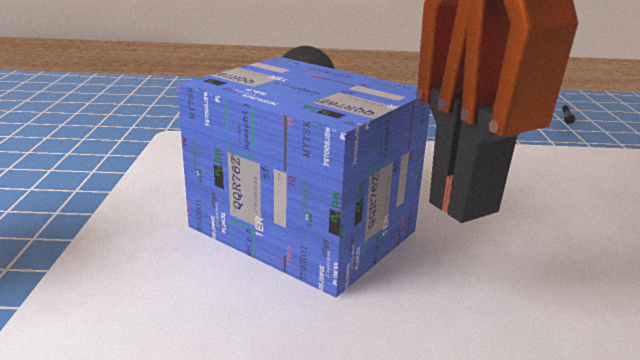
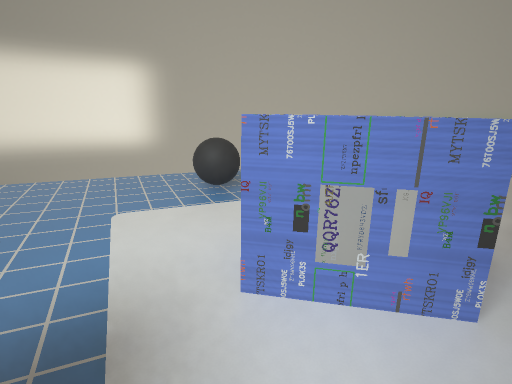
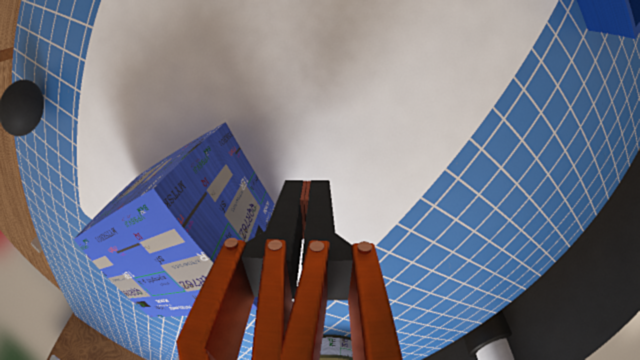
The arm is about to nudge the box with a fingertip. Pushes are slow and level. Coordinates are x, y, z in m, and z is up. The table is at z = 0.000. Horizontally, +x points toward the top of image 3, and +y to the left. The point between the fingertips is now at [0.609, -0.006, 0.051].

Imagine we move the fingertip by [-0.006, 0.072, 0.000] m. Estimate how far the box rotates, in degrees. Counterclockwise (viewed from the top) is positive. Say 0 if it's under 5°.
16

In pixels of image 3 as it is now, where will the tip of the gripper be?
[184, 204]
